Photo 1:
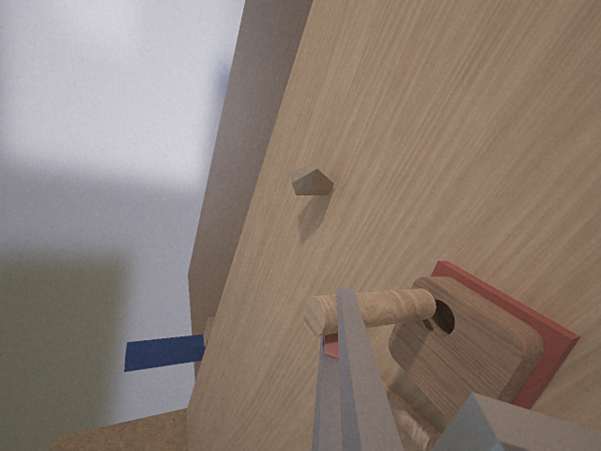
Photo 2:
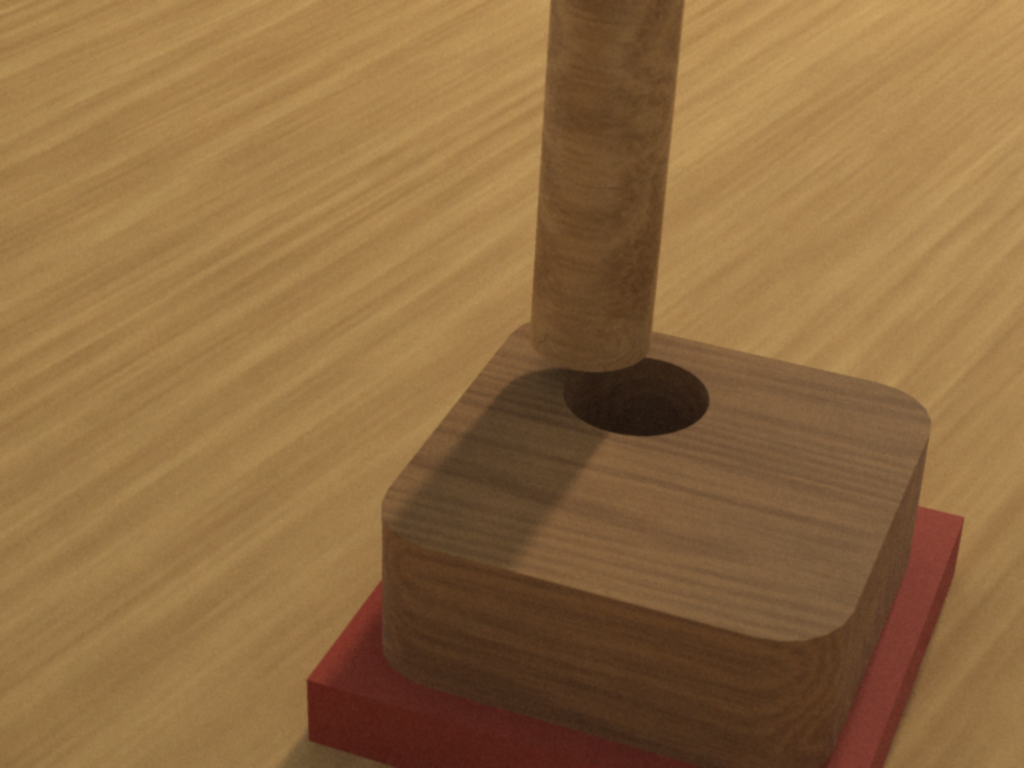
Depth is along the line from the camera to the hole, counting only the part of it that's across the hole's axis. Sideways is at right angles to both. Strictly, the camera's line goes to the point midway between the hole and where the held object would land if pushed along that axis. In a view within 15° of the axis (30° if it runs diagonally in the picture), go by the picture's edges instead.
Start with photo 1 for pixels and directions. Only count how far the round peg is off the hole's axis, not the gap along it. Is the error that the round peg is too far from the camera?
Yes
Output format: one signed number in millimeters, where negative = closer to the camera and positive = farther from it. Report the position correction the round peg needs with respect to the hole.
-4
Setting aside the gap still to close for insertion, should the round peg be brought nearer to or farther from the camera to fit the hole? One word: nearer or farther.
nearer
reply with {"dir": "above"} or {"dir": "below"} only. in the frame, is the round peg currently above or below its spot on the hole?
{"dir": "above"}
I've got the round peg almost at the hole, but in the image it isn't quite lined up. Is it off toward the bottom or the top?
top
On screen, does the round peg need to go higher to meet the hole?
No
